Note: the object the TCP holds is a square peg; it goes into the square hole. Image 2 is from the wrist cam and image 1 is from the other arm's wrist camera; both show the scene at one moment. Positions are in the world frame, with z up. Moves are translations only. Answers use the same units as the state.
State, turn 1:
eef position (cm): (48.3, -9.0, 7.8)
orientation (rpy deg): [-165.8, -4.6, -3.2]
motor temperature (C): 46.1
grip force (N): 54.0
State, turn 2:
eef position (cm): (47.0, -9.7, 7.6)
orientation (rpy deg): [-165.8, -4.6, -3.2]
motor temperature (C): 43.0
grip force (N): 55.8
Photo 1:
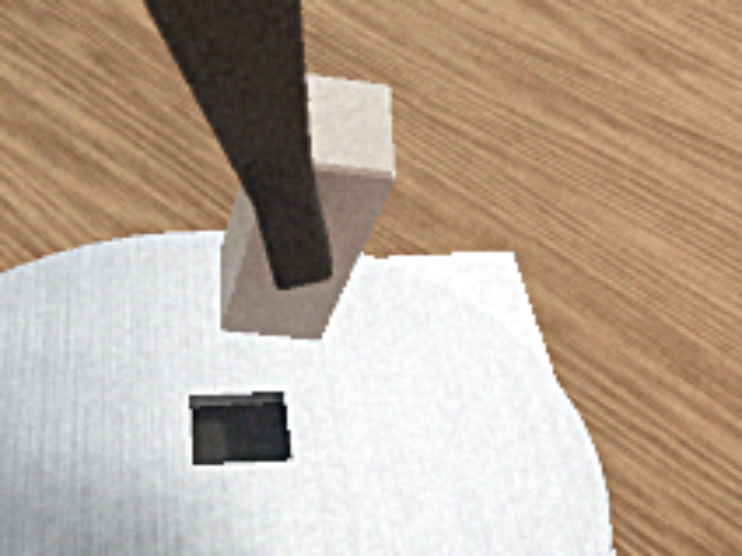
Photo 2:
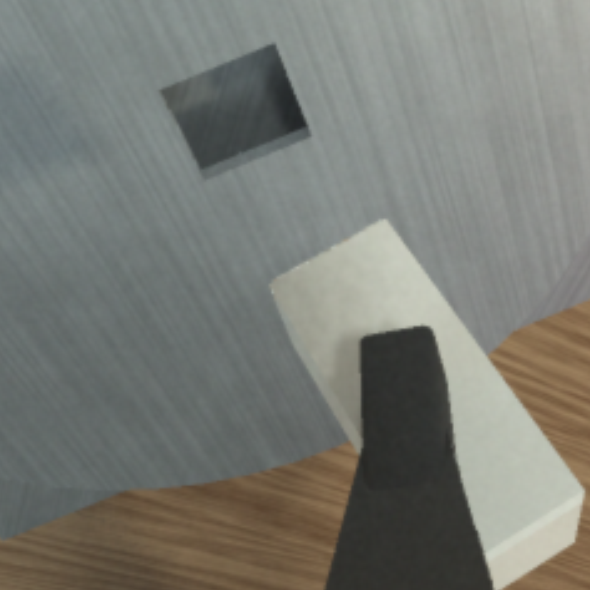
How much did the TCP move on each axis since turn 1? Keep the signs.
(-1.3, -0.7, -0.2)

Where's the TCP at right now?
(47.0, -9.7, 7.6)

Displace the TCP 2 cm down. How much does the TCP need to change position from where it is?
(0.0, 0.0, -2.0)
